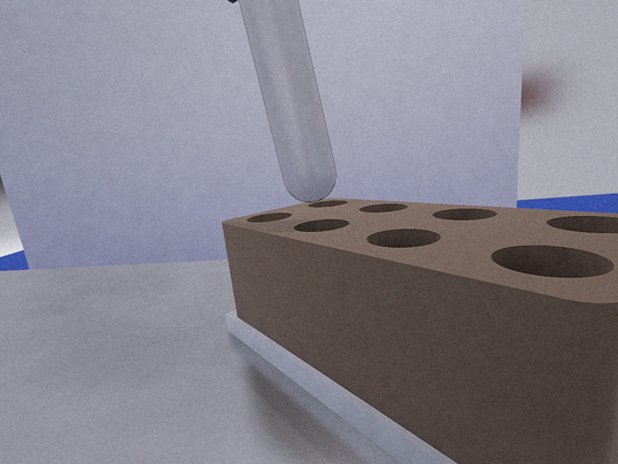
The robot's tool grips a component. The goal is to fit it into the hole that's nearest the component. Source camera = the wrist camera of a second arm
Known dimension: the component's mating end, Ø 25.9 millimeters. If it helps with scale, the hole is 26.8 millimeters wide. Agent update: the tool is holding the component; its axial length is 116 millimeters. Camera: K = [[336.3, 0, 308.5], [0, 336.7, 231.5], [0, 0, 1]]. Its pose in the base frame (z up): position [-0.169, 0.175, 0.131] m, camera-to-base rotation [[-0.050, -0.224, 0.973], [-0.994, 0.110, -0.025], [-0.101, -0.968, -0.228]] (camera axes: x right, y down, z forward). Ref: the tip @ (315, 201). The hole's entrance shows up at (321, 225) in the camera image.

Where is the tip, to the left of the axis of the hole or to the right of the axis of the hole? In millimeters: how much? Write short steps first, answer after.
Tip at (315, 201), hole at (321, 225)
Gap along the axis ≈ 11.2 mm
Pushed straight in, it lands at (318, 224)
Its miss has a component of 3.3 px to the left
Scale that way ≈ 2.07 px/mm
Offset = 3.3 / 2.07 = 1.6 mm
Final answer: 1.6 mm left
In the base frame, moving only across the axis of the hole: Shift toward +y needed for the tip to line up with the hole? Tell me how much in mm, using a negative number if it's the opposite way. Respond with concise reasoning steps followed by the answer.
Move to the right ≈ 1.6 mm, along [-0.06, -1.00, 0.00]
Move further from the camera ≈ -2.6 mm, along [1.00, -0.06, 0.00]
y: 1.6 × -1.0 + -2.6 × -0.06 = -1.4 mm
Final answer: -1.4
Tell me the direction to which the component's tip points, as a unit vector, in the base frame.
[-0.09, -0.13, -0.99]
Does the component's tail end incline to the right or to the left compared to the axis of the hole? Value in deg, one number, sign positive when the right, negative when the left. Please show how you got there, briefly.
Tip at (315, 201)
50 mm back along its center line: (290, 95)
If it were straight, that would be at (304, 90)
The difference has a component of 14.8 px to the left
At about 2.21 px/mm, that's 14.8 / 2.21 = 6.7 mm
Its tail end leans asin(6.7 / 50) = 8° that way, so its tip points to the right
Final answer: -8
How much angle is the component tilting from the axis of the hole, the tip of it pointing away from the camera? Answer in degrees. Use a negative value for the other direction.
-5
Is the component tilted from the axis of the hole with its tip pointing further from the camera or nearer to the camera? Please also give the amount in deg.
5° nearer
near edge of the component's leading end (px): (315, 201)
